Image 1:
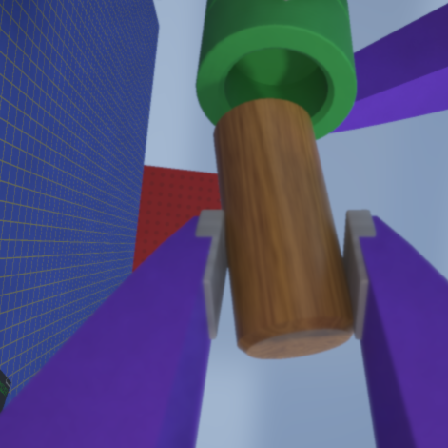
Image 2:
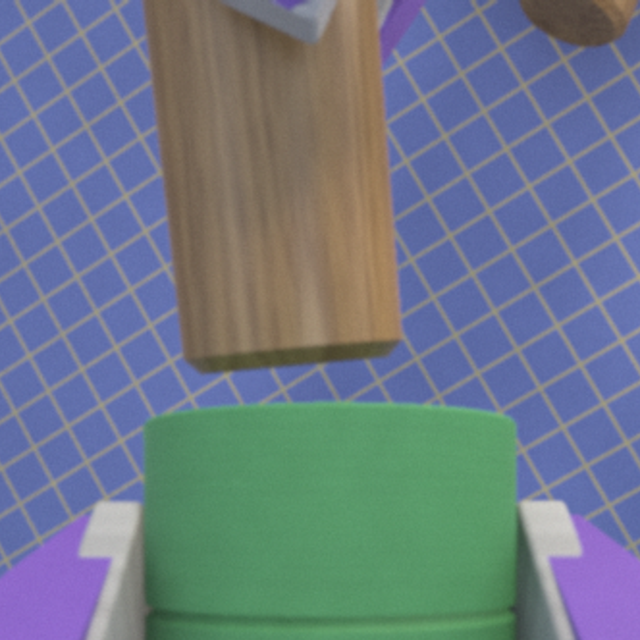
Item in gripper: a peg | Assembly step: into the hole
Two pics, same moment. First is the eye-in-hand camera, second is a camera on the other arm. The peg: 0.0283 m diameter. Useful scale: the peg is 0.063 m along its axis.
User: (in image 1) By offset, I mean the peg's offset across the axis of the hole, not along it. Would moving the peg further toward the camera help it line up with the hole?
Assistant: Yes
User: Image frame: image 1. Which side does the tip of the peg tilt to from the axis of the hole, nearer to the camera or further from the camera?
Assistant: nearer
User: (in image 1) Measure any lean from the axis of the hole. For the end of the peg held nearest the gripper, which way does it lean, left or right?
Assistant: right
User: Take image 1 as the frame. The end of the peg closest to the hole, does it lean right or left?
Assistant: It leans left.
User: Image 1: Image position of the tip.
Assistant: [261, 127]
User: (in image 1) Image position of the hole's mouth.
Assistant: [276, 95]
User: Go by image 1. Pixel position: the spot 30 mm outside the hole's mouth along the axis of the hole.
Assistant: [275, 179]
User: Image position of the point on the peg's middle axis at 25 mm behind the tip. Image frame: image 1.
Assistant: [274, 202]
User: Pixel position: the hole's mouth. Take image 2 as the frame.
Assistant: [329, 424]
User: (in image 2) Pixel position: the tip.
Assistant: [294, 366]
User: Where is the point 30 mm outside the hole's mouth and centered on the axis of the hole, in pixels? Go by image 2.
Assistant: [329, 182]
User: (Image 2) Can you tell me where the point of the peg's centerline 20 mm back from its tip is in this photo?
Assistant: [279, 204]
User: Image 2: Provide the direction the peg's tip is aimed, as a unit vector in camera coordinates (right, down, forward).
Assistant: [0.09, 0.98, 0.18]
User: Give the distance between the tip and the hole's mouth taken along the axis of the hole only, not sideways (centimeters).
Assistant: 0.8
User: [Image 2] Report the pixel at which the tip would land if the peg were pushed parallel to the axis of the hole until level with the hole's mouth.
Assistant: [294, 428]
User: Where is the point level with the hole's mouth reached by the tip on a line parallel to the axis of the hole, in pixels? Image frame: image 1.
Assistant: [262, 107]
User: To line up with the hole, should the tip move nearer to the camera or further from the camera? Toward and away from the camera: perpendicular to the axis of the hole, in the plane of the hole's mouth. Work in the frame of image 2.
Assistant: nearer
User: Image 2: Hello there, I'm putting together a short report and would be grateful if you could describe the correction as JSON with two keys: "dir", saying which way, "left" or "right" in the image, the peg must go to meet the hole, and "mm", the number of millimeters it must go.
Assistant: {"dir": "right", "mm": 4}
